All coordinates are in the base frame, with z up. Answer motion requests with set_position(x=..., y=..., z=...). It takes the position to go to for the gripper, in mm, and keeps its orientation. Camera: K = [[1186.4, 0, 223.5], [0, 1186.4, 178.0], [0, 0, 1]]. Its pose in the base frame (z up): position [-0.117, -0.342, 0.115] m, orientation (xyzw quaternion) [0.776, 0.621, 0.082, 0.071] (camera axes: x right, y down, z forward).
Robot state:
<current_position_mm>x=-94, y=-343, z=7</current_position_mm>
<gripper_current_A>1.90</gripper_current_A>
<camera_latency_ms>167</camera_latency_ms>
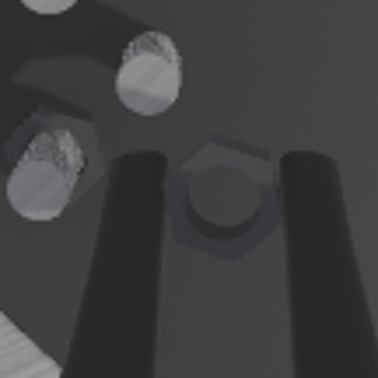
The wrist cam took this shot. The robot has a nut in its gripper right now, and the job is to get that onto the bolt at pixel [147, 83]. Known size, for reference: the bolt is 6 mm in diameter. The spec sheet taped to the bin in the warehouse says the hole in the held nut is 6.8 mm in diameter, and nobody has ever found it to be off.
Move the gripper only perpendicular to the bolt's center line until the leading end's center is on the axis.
set_position(x=-105, y=-348, z=7)
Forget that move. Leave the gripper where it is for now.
set_position(x=-94, y=-343, z=7)
